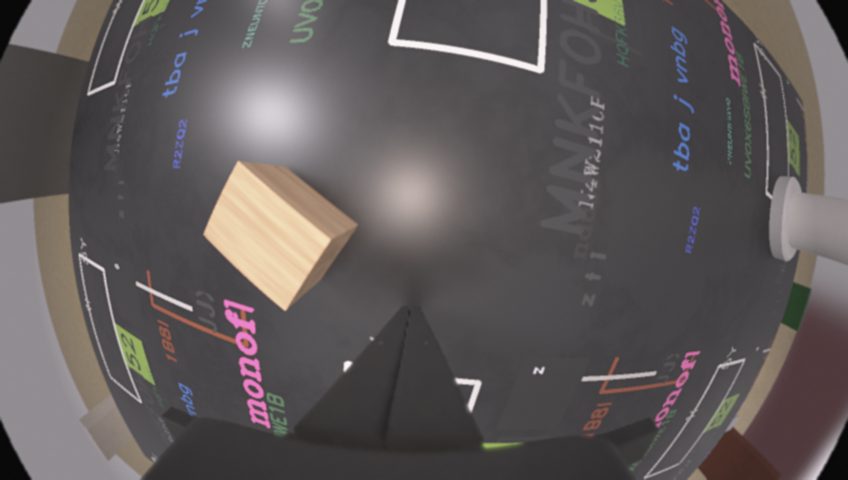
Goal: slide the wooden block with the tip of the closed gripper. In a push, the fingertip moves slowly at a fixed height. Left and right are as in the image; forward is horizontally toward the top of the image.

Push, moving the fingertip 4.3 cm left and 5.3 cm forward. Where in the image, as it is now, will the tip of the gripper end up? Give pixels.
[318, 207]

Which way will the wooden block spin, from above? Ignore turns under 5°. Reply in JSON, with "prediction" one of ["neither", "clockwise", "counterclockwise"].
{"prediction": "counterclockwise"}

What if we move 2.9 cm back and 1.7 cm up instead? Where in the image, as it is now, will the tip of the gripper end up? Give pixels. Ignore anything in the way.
[410, 384]
